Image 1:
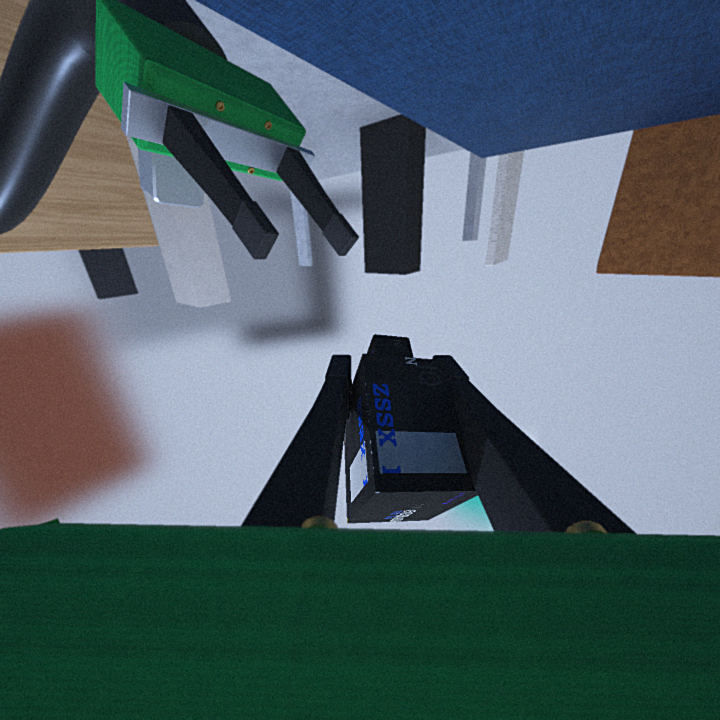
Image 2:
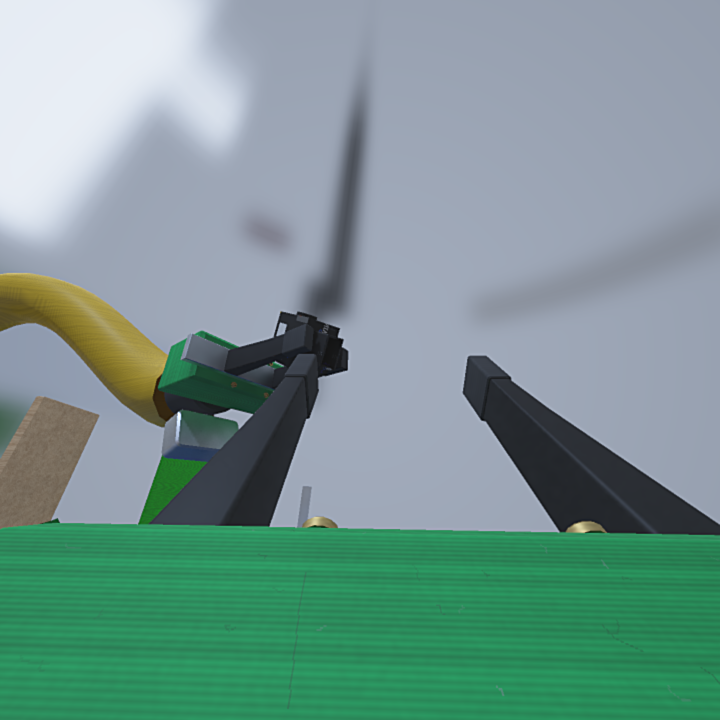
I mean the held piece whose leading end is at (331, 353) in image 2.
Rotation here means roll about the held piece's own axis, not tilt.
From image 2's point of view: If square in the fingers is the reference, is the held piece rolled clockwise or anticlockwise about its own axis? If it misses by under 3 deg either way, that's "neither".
Anticlockwise
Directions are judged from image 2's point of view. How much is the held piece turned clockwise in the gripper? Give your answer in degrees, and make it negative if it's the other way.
-13
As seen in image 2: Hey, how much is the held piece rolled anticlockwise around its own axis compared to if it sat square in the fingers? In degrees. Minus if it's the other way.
+13
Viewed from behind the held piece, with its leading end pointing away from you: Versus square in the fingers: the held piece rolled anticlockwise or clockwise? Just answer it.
Clockwise
